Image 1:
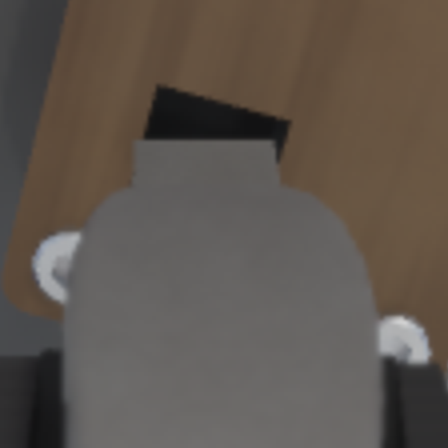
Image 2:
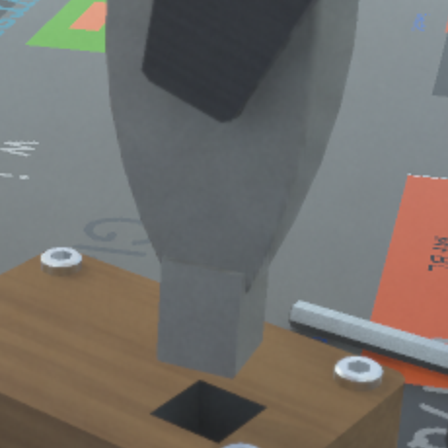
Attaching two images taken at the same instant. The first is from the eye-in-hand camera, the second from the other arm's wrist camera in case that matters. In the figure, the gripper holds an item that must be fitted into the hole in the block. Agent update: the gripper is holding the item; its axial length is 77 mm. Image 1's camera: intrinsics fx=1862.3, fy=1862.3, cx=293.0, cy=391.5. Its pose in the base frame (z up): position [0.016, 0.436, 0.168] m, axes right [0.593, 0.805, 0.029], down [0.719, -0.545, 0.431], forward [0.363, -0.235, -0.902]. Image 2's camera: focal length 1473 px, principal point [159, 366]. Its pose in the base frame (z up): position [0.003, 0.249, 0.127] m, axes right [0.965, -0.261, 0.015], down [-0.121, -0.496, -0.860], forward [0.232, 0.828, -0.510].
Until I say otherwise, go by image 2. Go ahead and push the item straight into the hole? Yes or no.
No. Roll the item 15° clockwise, as seen from its rear end. Then guide it straight in.
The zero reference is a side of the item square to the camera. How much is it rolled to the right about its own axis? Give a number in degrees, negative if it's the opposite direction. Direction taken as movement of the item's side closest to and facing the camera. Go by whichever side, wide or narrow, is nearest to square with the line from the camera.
-19
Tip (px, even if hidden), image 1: [203, 202]
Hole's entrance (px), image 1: [206, 166]
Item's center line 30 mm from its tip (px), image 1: [212, 371]
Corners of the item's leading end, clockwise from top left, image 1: [138, 140], [269, 141], [266, 262], [139, 262]
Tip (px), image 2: [210, 353]
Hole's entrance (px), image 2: [208, 410]
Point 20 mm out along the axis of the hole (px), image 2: [213, 275]
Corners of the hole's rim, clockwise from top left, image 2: [148, 413], [199, 379], [268, 407], [218, 443]
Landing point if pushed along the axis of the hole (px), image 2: [207, 410]
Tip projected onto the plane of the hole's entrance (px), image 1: [205, 165]
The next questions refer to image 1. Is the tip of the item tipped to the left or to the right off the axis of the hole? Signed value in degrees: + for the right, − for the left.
-2
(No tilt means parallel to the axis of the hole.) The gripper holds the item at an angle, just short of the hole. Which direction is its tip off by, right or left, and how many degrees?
Left, 2 degrees
